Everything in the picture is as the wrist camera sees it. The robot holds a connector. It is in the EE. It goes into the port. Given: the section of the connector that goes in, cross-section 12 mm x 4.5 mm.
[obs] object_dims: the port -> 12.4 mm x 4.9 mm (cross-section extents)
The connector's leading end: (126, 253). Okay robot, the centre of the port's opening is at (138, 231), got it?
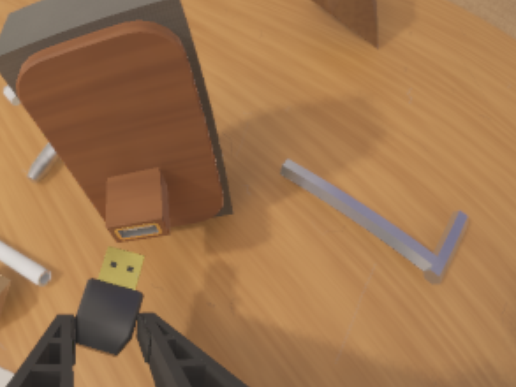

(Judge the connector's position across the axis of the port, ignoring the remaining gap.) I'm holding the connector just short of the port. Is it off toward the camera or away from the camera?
It's off away from the camera.
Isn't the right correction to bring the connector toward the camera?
Yes
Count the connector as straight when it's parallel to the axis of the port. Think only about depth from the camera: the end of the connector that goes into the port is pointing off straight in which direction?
Toward the camera
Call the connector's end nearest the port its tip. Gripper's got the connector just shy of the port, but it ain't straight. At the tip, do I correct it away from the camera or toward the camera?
Away
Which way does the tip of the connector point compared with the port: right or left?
Right
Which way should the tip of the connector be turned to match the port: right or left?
Left
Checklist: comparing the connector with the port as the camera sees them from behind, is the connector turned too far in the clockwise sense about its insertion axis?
Yes
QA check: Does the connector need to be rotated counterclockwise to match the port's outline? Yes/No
Yes
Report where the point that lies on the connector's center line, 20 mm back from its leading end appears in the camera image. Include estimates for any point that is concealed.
(108, 312)
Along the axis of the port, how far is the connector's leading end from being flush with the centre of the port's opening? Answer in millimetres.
5.5 mm
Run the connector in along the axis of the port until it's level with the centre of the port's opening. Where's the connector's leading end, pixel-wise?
(126, 237)
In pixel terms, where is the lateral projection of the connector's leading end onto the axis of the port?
(138, 246)
